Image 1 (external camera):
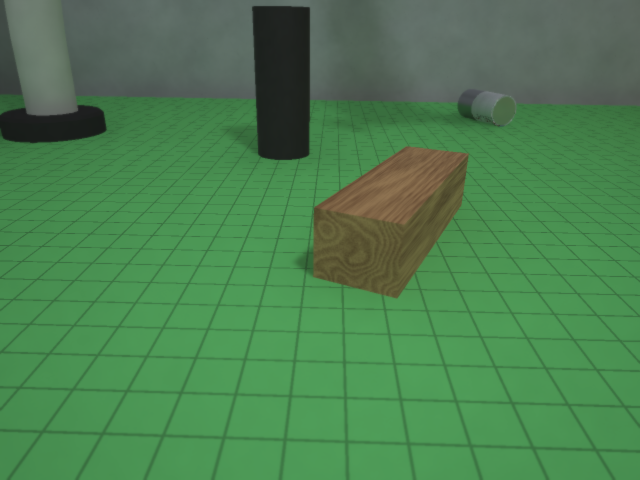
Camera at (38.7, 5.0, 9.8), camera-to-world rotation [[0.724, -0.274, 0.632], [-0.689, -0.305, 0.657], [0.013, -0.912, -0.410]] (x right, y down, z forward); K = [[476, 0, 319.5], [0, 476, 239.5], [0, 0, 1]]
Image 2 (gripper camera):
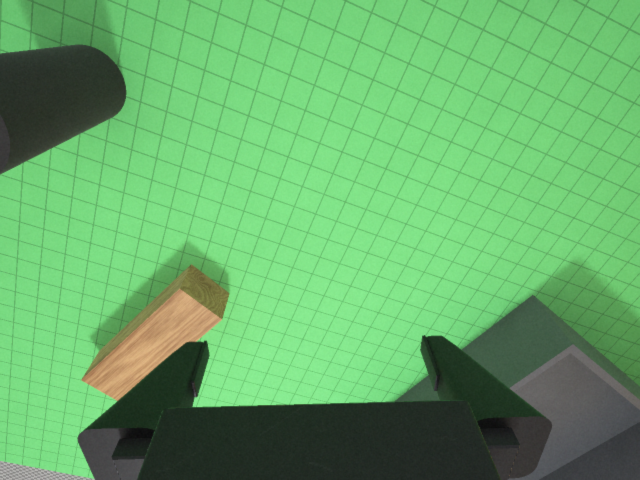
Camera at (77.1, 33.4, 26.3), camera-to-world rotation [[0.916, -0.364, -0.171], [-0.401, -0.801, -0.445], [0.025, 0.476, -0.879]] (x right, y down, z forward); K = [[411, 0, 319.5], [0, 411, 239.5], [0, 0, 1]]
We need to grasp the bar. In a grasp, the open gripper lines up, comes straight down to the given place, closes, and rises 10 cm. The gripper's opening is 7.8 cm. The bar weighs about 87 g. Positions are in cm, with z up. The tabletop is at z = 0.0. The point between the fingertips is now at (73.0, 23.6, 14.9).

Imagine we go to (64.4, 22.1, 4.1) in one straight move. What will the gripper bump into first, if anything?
Nothing
